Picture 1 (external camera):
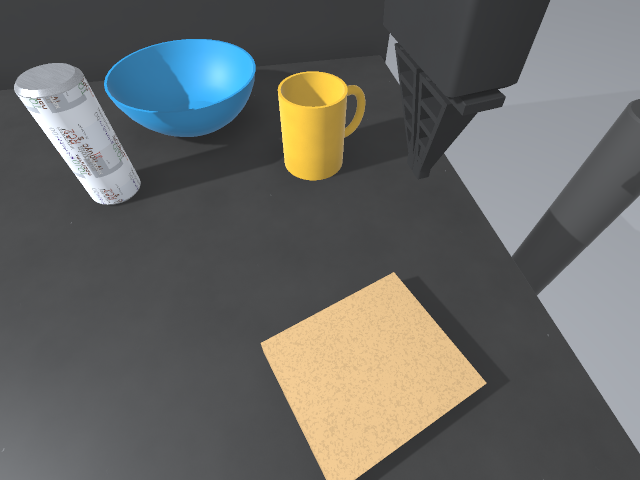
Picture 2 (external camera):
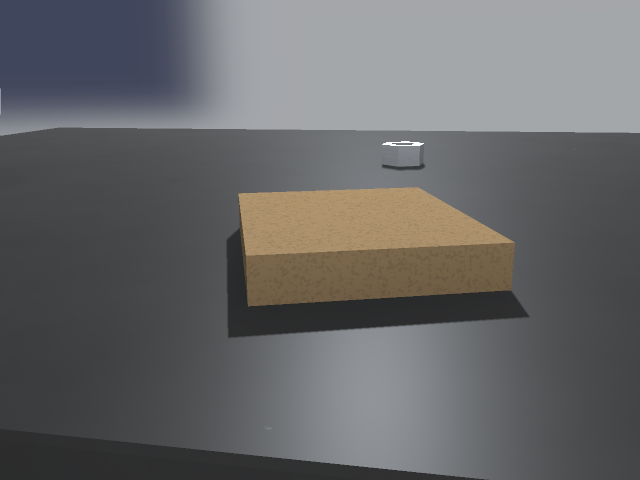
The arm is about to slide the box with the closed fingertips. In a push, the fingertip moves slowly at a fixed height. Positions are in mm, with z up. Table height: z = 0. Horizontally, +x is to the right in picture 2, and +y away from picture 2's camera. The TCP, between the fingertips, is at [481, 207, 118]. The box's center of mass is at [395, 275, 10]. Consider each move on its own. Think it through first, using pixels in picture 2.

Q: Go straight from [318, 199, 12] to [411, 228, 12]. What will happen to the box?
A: Center of mass: [351, 233]
Path: [159, 281] to [395, 257]
Looking along the push, its line passes 50 mm right of the center of mass.
Pushing on the right turns it counterclockwise.
Answer: It slides, and turns counterclockwise by about 35° (seen from above).

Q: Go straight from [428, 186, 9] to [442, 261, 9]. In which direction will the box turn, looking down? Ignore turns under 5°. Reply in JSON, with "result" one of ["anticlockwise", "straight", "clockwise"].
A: Center of mass: [351, 233]
Path: [454, 298] to [451, 243]
Looking along the push, its line passes 49 mm right of the center of mass.
Pushing on the right turns it counterclockwise.
Answer: {"result": "anticlockwise"}
